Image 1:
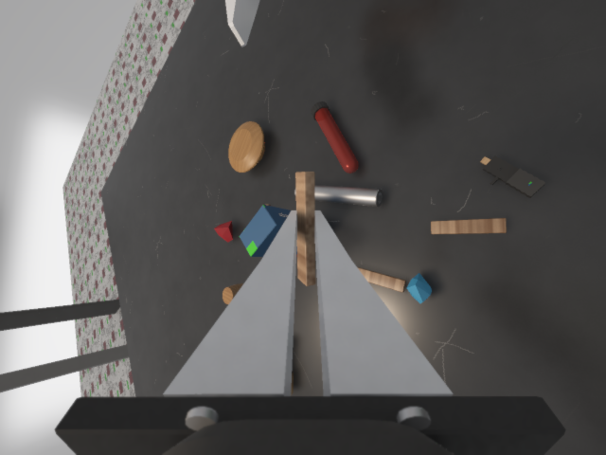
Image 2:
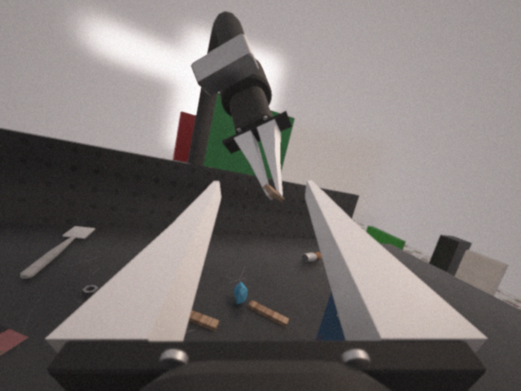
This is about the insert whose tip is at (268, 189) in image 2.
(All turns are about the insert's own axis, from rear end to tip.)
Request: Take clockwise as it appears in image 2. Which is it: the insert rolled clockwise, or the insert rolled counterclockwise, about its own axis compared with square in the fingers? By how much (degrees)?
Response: Counterclockwise, 23.1°
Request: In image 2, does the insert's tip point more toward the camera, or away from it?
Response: Toward
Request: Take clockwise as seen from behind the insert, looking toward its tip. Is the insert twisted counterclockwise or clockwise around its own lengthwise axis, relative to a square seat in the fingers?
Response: Clockwise
